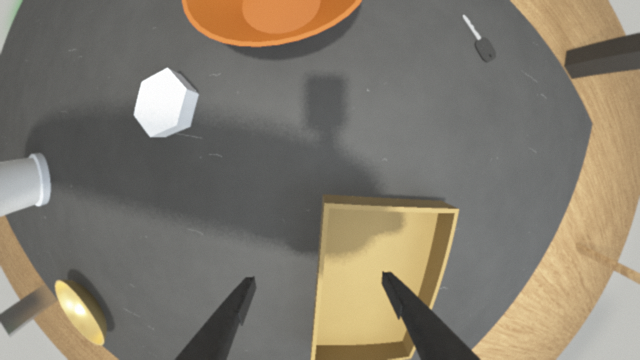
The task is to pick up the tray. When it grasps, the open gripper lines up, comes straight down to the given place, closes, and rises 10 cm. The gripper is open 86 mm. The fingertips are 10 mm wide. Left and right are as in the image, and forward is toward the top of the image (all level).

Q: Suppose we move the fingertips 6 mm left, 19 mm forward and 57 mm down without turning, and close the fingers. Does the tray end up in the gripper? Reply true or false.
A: true

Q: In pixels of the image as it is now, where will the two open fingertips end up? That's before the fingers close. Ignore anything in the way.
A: (261, 227) and (359, 224)
